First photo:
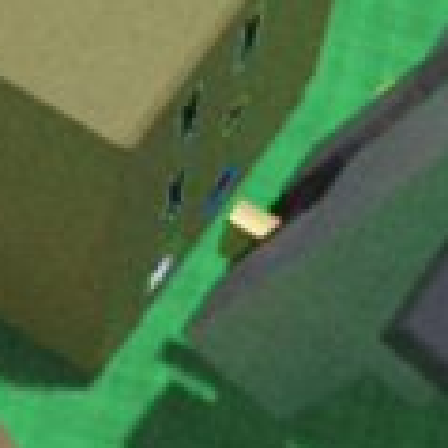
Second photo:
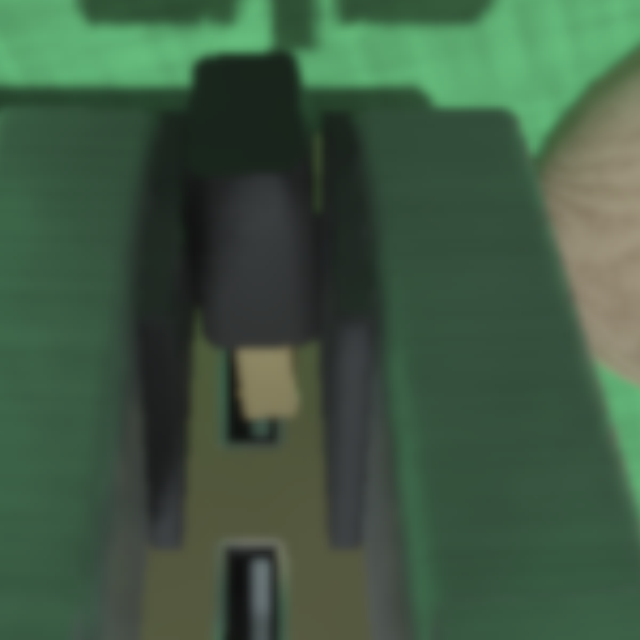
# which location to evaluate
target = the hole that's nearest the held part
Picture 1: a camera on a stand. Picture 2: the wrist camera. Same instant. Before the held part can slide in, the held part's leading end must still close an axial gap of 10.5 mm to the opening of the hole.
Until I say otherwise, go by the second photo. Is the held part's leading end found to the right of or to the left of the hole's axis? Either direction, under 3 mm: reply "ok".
ok
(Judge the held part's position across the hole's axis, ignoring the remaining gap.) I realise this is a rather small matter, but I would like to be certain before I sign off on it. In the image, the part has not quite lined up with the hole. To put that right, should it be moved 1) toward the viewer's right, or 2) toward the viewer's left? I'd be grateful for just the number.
2
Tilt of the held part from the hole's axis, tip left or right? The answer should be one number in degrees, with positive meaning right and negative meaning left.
4
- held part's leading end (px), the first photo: x=227, y=225
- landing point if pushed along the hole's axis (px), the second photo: x=270, y=417
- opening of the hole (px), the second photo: x=251, y=387
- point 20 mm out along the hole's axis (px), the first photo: x=281, y=258
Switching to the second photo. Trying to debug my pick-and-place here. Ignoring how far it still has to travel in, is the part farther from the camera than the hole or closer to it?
Closer
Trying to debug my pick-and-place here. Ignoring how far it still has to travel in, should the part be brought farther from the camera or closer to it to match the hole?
Farther
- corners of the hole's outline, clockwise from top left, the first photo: x=186, y=164, x=179, y=203, x=163, y=224, x=170, y=185
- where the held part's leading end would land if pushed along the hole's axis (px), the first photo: x=170, y=192
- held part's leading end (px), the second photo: x=270, y=361
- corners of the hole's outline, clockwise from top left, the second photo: x=226, y=333, x=276, y=333, x=277, y=443, x=225, y=443
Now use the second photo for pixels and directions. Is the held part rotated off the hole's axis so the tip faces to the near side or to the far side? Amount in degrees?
4° to the near side
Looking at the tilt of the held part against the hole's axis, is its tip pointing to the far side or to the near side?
near side
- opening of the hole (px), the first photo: x=174, y=194
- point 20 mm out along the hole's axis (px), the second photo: x=250, y=271
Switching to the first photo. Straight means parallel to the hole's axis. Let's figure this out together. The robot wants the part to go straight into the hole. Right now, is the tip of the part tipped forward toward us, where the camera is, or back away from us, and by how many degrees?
Forward toward us, 5 degrees.
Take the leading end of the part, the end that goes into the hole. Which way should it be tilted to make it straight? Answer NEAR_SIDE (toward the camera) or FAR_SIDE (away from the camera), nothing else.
FAR_SIDE
